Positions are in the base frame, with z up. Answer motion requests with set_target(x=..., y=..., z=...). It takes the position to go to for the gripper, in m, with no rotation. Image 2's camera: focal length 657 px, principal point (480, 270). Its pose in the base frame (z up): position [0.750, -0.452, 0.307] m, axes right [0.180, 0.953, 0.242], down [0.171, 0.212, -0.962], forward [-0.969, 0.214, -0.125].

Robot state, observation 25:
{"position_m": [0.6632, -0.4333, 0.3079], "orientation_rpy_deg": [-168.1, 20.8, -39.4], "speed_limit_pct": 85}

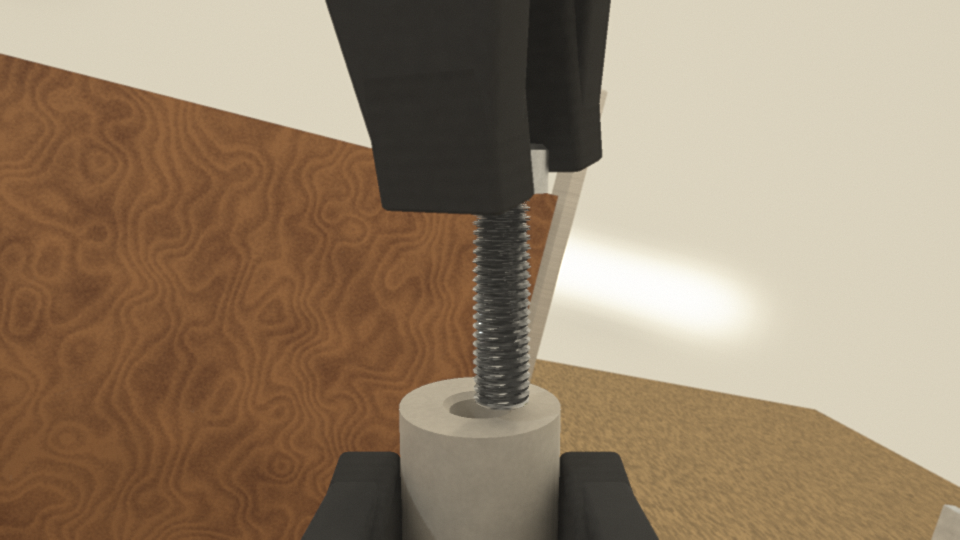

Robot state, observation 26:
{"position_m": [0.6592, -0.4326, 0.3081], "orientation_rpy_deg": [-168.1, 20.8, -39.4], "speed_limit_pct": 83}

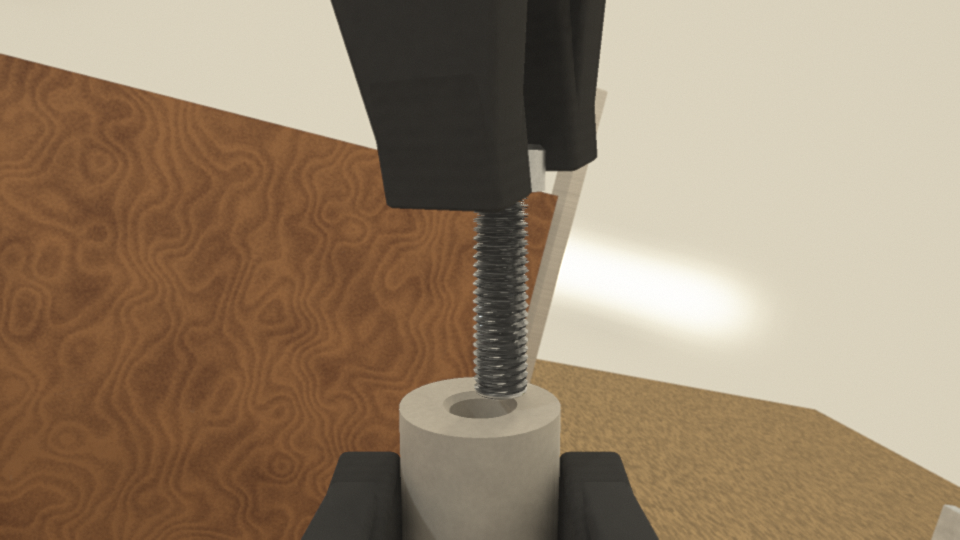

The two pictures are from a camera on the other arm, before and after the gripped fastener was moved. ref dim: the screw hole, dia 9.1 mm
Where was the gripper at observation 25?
[0.6632, -0.4333, 0.3079]
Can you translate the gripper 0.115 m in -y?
set_target(x=0.6592, y=-0.5476, z=0.3081)
